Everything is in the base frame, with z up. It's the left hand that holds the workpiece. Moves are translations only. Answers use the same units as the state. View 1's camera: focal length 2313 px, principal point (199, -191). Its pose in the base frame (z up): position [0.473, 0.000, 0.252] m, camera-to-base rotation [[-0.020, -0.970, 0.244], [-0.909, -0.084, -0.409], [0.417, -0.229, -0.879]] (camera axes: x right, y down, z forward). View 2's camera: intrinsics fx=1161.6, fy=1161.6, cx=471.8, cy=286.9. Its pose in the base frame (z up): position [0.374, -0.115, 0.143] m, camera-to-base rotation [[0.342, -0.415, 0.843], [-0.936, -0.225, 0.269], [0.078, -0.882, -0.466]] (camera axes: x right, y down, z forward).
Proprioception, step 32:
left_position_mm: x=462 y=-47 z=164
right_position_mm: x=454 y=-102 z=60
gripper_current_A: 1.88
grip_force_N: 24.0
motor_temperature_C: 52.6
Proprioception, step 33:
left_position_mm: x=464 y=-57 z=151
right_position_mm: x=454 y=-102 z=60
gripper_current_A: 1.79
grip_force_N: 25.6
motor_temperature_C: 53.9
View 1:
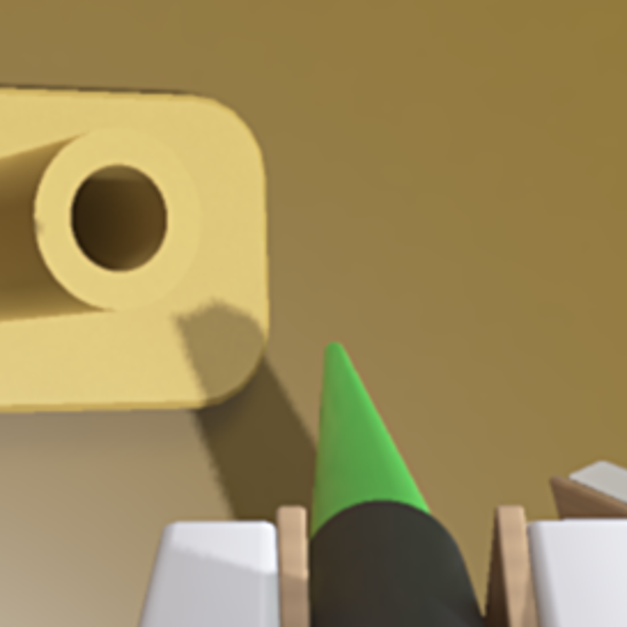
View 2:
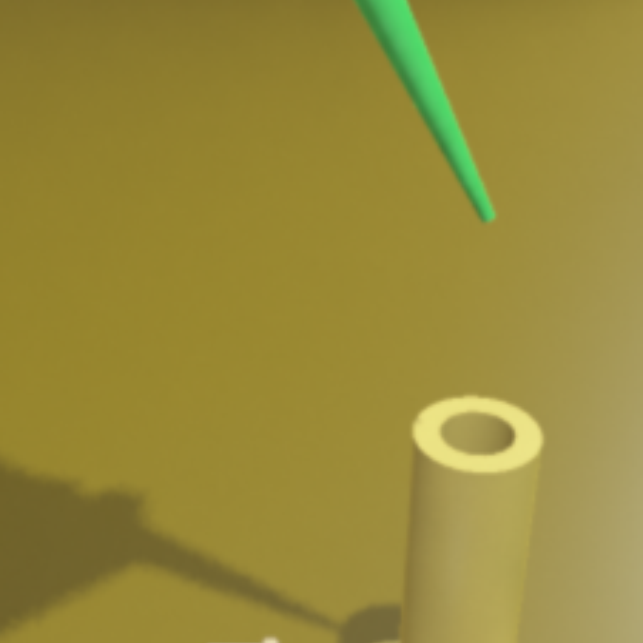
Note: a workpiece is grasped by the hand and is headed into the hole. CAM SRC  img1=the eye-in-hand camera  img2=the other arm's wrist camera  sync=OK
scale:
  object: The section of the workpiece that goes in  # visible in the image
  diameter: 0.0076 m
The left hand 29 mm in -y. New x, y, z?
x=464 y=-86 z=151
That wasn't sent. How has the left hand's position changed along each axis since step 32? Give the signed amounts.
x=2 y=-10 z=-13
